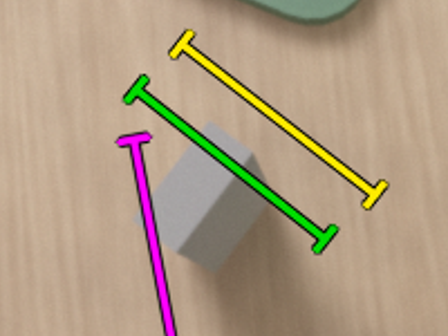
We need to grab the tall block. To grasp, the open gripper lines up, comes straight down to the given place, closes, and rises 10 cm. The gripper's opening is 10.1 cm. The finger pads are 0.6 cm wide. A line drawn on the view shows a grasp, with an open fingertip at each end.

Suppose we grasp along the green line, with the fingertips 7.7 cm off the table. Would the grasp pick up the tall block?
Yes.
